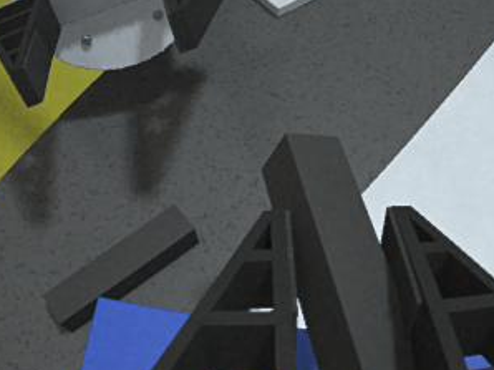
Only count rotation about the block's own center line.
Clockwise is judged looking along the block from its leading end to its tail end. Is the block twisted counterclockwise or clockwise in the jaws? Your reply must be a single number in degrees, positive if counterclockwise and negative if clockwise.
24
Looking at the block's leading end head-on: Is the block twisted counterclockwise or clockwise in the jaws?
Counterclockwise
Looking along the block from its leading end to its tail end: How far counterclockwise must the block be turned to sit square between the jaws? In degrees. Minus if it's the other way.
-24
